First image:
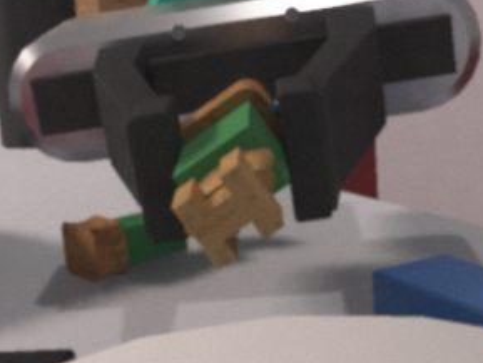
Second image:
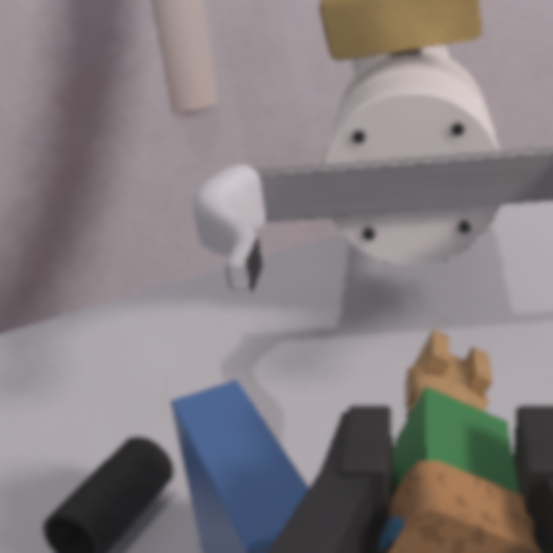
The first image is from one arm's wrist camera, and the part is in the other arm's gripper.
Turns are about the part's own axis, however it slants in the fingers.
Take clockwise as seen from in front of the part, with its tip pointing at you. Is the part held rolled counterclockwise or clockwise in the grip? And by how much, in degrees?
26.5° counterclockwise

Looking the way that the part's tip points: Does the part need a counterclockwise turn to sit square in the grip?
Yes

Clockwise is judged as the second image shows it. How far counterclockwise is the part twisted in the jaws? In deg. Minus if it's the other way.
-26.5

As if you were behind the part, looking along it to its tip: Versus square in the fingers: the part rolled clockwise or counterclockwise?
Clockwise
